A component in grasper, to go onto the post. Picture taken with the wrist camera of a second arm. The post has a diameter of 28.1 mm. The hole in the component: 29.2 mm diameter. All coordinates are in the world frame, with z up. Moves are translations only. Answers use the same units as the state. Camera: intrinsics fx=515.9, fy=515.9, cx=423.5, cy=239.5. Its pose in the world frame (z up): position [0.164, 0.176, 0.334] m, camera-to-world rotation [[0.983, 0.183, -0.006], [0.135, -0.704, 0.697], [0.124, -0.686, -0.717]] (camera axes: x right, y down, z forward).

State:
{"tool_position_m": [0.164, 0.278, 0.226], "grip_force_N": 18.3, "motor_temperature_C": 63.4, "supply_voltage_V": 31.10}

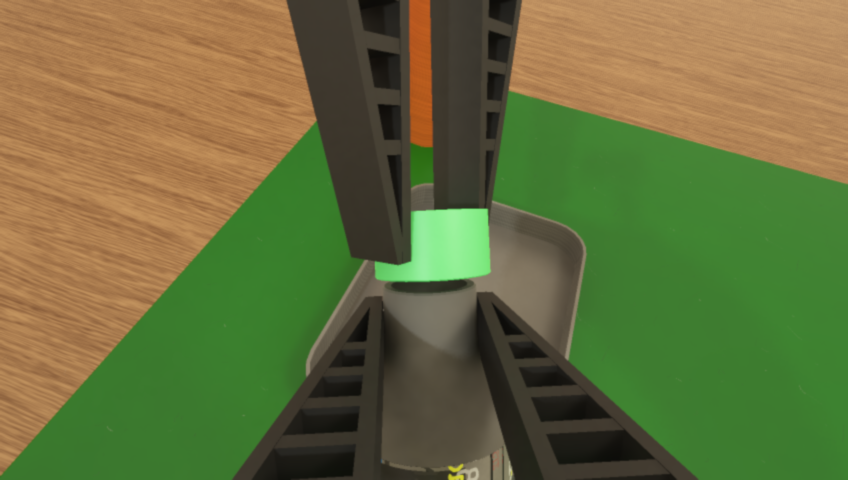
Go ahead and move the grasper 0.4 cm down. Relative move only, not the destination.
[0.000, 0.000, -0.004]
